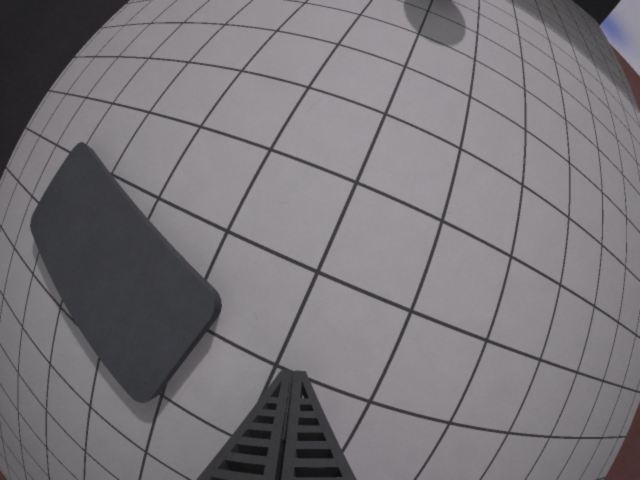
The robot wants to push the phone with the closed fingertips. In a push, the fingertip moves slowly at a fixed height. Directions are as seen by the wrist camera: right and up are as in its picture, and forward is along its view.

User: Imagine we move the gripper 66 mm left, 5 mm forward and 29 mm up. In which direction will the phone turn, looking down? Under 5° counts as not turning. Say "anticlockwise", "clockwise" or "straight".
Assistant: straight

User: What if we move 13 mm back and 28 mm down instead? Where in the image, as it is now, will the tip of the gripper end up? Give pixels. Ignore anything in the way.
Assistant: [293, 451]

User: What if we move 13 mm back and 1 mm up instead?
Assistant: [290, 391]
